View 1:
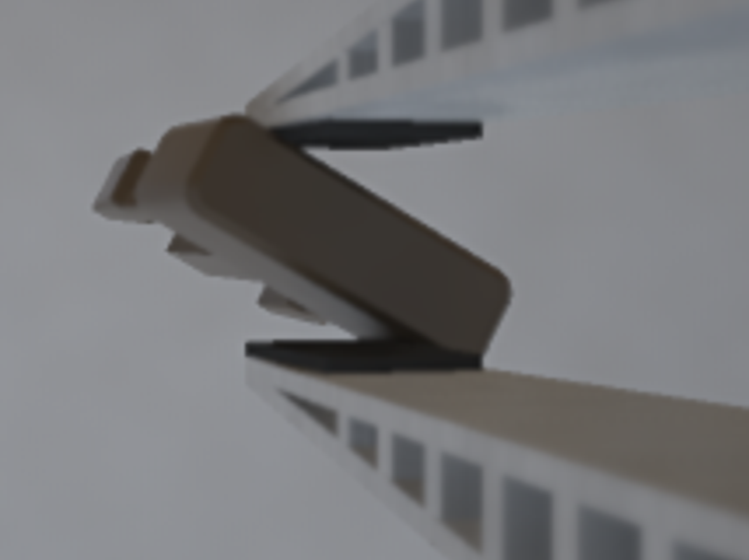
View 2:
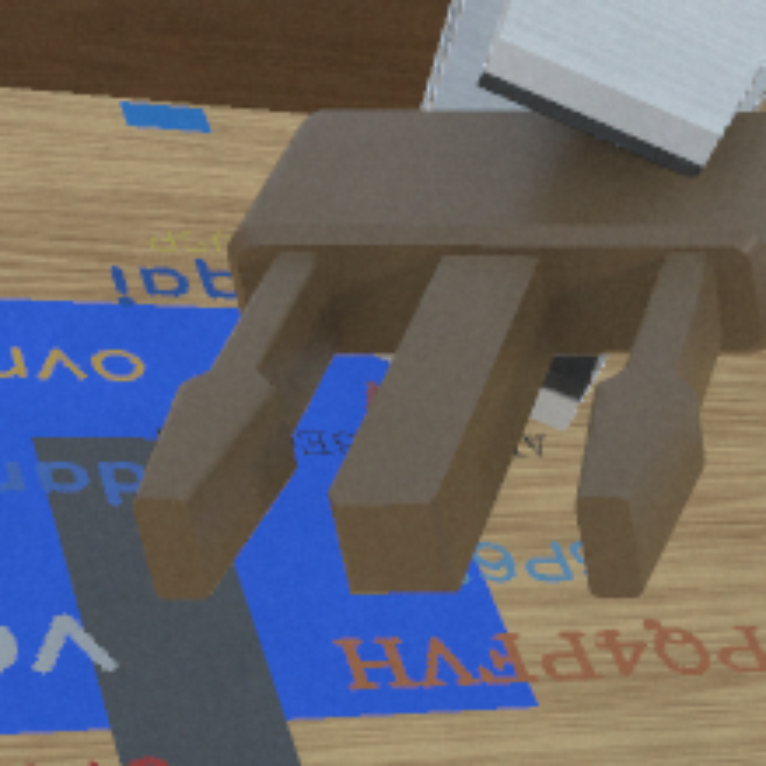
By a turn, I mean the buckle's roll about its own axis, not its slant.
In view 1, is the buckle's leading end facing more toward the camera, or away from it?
Away
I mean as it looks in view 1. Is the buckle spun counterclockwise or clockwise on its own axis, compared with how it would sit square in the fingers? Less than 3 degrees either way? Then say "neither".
Clockwise
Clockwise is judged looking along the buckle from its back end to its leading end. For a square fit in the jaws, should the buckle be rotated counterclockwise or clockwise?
Counterclockwise
